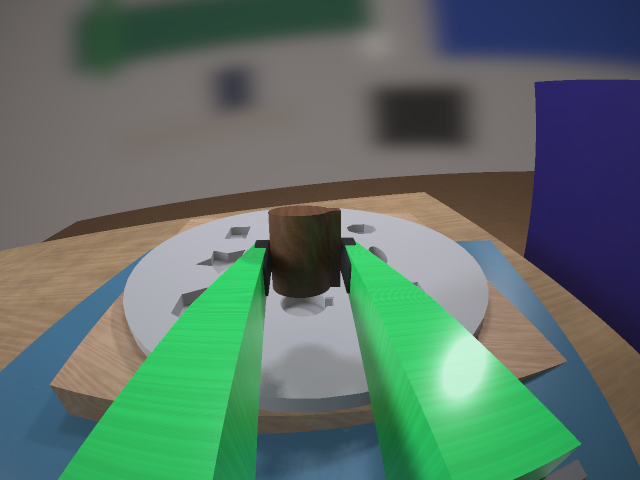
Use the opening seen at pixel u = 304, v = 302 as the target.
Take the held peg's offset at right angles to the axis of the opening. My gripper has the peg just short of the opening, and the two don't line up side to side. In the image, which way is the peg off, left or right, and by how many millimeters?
Left, 1 mm
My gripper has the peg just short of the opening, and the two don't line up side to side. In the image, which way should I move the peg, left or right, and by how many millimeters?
Right, 1 mm
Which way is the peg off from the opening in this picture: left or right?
left
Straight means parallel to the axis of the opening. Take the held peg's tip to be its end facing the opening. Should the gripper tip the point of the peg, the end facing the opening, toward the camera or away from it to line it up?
Away from it
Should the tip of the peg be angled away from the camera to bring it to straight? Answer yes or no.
yes
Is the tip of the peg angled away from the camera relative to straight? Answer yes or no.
no
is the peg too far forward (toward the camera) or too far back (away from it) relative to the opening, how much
too far forward, 38 mm
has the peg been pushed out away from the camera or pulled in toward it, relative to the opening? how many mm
pulled in toward the camera, 38 mm
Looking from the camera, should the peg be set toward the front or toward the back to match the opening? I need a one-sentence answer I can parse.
It should be set toward the back.
